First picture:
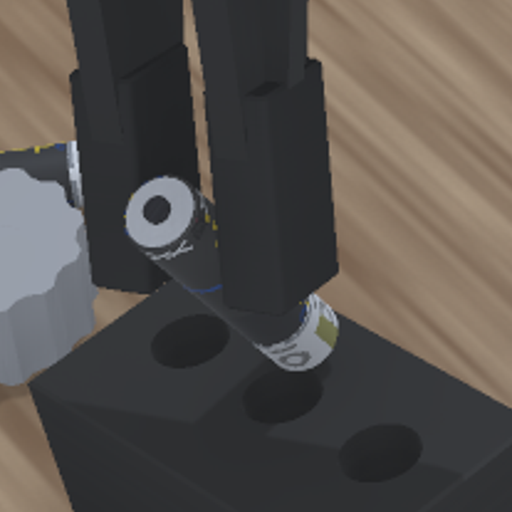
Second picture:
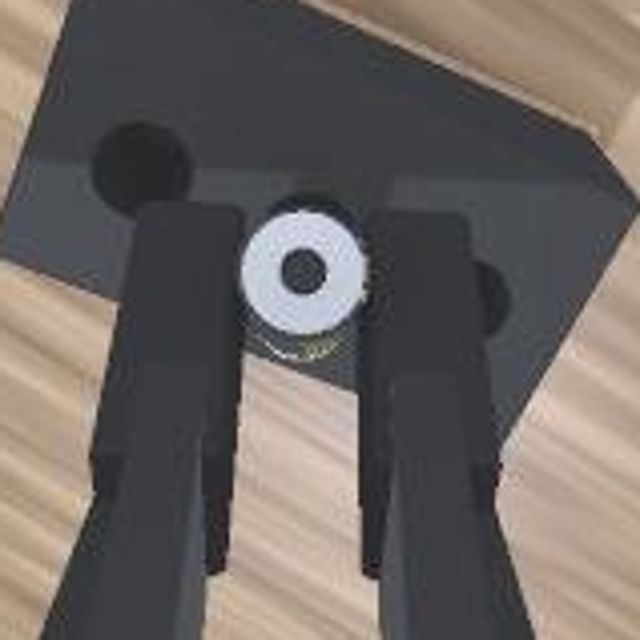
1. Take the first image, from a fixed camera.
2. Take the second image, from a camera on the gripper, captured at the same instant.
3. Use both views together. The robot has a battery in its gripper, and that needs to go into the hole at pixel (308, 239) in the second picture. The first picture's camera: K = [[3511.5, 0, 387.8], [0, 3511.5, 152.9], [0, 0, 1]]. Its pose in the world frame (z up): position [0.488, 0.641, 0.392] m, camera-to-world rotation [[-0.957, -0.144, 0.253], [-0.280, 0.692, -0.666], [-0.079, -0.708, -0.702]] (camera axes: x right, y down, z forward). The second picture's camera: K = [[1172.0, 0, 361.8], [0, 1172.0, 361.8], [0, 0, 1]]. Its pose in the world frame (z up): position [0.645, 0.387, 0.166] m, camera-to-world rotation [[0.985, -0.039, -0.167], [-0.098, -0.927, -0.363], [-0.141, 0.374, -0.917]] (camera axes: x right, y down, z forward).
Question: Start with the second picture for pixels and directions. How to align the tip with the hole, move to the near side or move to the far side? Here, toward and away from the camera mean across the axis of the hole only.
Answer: Near side

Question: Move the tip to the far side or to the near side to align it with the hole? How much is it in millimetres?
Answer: 7.6 mm to the near side

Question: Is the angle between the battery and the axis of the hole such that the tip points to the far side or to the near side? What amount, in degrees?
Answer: 29° to the far side

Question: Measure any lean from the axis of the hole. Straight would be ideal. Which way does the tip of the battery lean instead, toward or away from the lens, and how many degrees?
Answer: Away from the lens, 29°

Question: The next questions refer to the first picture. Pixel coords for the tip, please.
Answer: (303,335)

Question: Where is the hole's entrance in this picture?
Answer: (282,395)

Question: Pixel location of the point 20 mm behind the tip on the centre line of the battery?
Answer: (240,281)

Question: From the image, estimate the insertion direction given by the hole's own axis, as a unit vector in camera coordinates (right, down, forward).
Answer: [0.21, 0.79, 0.58]

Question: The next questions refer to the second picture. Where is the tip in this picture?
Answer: (301,315)

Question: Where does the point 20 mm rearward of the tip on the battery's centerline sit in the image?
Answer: (302,299)

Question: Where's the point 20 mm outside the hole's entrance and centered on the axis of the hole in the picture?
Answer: (306,311)

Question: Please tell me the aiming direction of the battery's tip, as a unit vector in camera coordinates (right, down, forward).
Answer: [-0.05, 0.03, 1.00]

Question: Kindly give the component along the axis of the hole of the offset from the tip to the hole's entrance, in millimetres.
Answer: 4.2

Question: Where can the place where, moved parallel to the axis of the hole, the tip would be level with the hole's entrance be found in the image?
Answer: (302,300)

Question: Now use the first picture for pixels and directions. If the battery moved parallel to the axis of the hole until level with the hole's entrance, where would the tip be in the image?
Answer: (310,359)
